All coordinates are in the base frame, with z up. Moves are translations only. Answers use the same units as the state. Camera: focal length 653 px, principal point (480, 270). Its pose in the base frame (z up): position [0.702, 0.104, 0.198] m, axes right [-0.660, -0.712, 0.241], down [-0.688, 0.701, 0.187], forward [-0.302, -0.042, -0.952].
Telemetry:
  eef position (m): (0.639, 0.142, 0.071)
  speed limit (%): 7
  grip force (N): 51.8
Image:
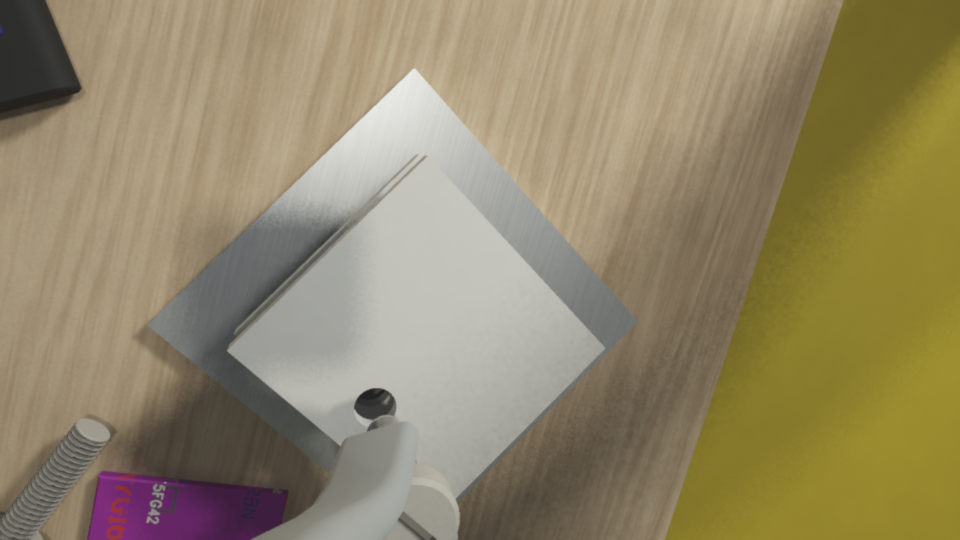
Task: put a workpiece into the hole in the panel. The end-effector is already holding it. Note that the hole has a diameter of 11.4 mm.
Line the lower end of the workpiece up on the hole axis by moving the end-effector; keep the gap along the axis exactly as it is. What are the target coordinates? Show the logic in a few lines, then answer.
Now at (0.639, 0.142, 0.071)
Move by (0.003, -0.001, 0.000)
x: 0.639 + 0.003 = 0.642
y: 0.142 - 0.001 = 0.141
z: 0.071 + 0.000 = 0.071
=> (0.642, 0.141, 0.071)

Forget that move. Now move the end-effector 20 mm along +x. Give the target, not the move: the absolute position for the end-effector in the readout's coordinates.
(0.659, 0.142, 0.071)
